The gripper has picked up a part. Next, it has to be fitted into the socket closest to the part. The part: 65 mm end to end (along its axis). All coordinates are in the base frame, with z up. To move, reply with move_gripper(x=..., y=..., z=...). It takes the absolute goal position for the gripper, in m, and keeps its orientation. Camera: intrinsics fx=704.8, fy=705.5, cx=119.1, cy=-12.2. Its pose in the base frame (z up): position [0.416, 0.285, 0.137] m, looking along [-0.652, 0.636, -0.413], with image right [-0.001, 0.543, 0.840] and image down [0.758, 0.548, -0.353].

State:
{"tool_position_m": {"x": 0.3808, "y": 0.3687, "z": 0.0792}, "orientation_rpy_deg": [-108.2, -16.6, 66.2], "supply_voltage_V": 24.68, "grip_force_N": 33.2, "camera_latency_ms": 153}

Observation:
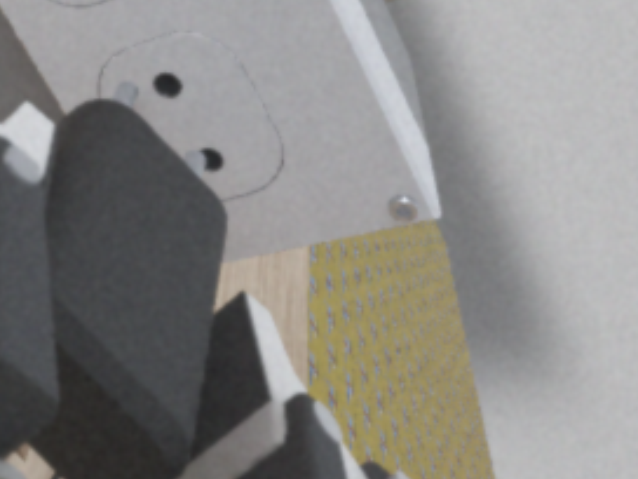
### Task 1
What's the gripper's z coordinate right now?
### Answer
0.0792 m
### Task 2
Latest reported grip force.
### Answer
33.2 N
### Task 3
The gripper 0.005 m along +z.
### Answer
move_gripper(x=0.3808, y=0.3687, z=0.0842)
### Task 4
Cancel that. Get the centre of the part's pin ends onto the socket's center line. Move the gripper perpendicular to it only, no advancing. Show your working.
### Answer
Now at {"x": 0.3808, "y": 0.3687, "z": 0.0792}
Move by {"x": 0.0024, "y": 0.0043, "z": 0.0023}
x: 0.3808 + 0.0024 = 0.3832
y: 0.3687 + 0.0043 = 0.3730
z: 0.0792 + 0.0023 = 0.0815
Answer: move_gripper(x=0.3832, y=0.3730, z=0.0815)
